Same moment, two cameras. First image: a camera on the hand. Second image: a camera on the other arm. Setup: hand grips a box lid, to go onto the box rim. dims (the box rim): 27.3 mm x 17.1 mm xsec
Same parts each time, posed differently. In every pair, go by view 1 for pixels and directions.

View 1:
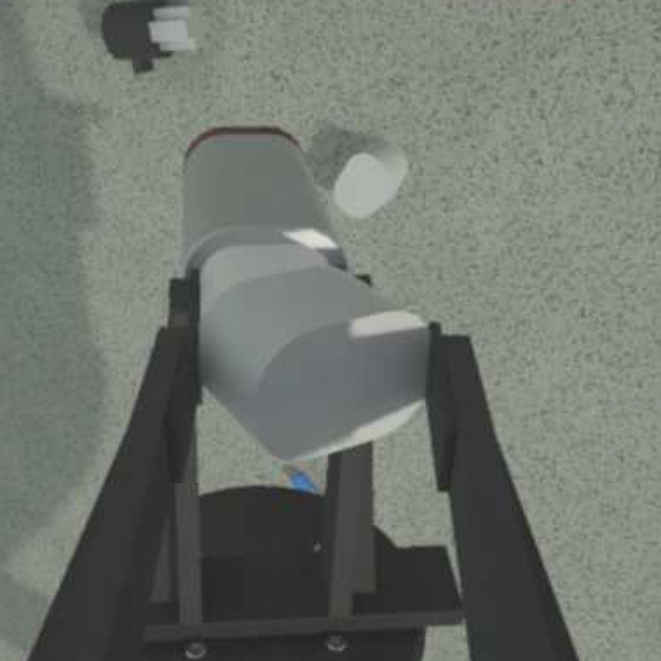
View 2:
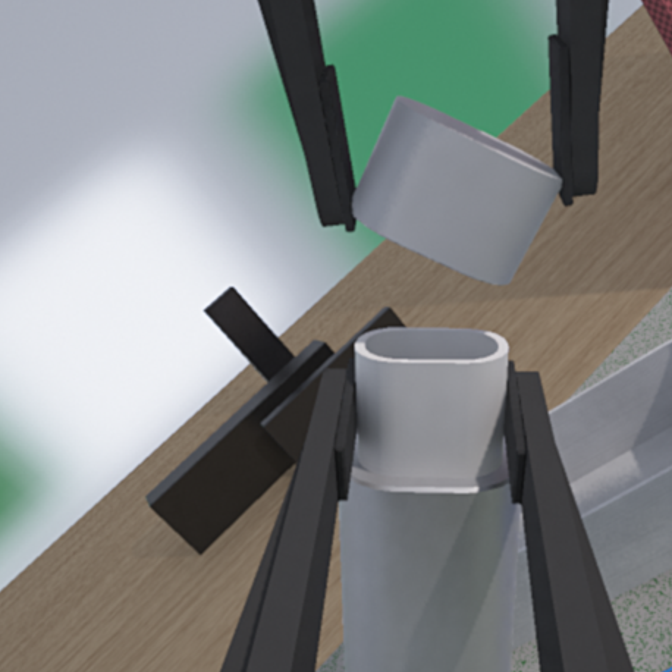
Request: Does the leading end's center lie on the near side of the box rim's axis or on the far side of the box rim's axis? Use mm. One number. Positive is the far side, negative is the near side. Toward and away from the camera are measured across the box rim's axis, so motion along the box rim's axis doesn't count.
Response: -7
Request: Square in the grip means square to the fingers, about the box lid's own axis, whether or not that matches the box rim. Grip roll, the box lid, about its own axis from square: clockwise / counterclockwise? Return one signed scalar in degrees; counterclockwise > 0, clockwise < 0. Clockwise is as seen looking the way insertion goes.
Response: 0
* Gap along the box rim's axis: 17 mm

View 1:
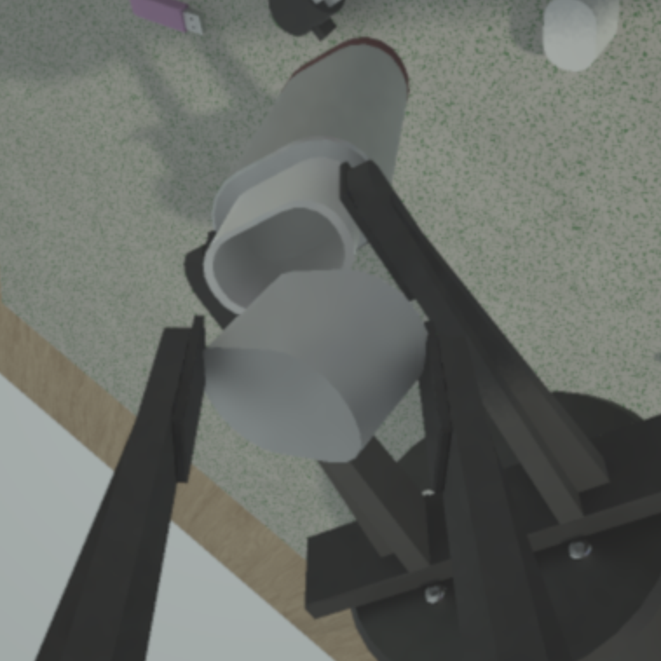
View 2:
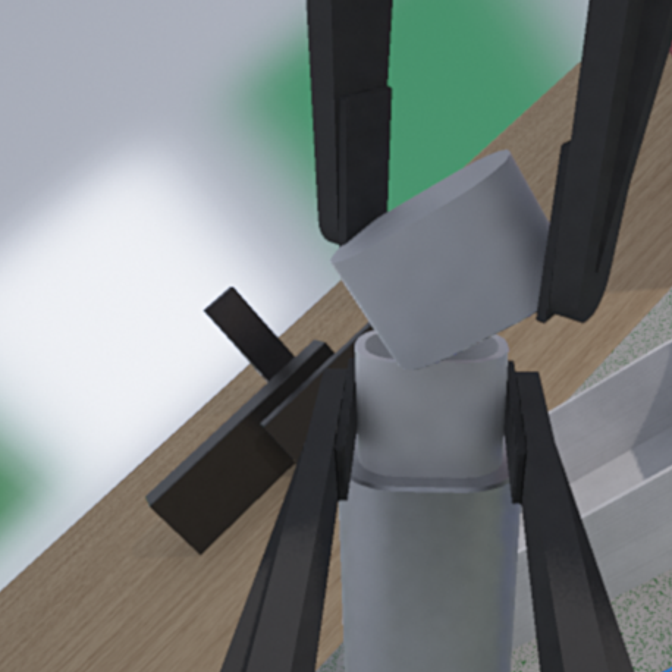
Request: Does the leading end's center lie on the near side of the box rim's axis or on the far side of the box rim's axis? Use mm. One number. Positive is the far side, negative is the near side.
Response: 2
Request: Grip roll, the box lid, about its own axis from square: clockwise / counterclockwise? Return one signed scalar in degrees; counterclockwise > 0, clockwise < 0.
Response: 32
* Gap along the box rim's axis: 10 mm
